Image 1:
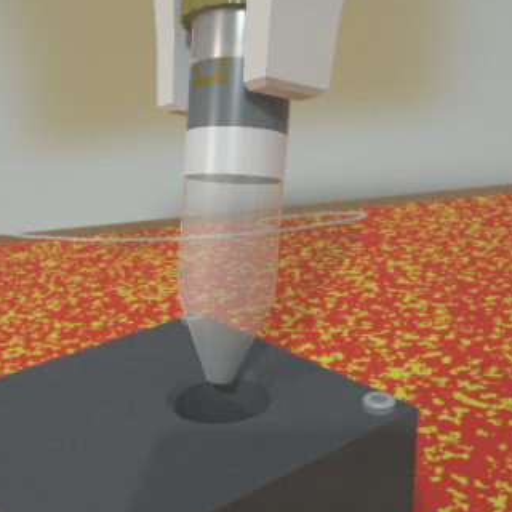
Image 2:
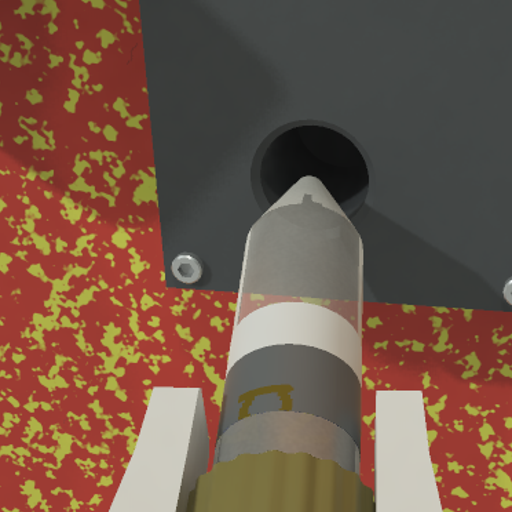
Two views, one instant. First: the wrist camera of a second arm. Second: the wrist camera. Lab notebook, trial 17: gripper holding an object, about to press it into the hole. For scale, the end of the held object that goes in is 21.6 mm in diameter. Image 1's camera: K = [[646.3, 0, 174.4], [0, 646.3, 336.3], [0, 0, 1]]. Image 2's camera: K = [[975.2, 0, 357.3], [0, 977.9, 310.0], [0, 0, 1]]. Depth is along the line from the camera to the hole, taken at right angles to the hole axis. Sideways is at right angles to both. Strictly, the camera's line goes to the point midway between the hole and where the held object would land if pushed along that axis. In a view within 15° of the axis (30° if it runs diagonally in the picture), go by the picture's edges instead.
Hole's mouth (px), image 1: (221, 394)
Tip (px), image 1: (219, 381)
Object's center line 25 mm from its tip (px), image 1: (227, 270)
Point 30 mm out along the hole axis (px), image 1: (210, 269)
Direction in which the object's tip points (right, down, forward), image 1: [-0.06, 0.99, 0.15]
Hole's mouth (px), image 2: (312, 181)
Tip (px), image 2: (309, 187)
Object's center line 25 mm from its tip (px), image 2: (302, 270)
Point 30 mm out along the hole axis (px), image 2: (282, 242)
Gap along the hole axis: 3.6 mm
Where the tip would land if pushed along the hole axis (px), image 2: (312, 180)
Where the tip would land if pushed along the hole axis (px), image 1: (220, 394)
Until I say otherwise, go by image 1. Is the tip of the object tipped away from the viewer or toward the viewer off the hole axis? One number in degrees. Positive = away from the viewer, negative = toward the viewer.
-15
